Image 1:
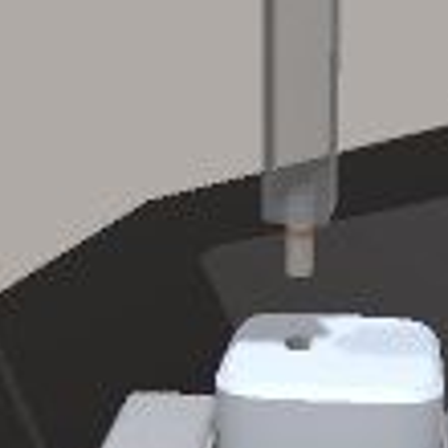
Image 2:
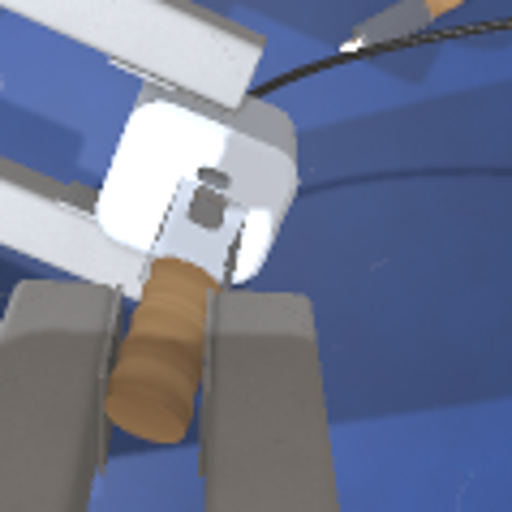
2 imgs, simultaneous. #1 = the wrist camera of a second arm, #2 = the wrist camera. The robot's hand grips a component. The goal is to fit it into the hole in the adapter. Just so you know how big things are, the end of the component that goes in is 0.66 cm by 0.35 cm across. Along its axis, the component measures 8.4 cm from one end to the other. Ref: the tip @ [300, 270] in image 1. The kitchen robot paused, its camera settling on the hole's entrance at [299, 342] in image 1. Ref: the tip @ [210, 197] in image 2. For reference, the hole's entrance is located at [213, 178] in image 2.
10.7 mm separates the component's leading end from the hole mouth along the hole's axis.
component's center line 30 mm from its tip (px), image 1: [302, 43]
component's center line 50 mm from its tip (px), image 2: [178, 306]
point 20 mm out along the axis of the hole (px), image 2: [208, 214]
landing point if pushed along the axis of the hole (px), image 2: [213, 178]
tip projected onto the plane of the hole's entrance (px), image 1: [299, 342]

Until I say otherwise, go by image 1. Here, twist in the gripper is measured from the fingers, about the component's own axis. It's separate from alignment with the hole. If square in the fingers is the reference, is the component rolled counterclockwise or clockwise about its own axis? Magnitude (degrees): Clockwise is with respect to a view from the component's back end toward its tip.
Unclear from this view: somewhere between 48 degrees clockwise and 18 degrees clockwise. I'd look again from closer, or from another side.

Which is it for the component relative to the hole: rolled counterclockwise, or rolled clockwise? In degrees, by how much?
Hard to tell from this view: probably between 16 degrees clockwise and 14 degrees counterclockwise. I'd look again from closer, or from another side.
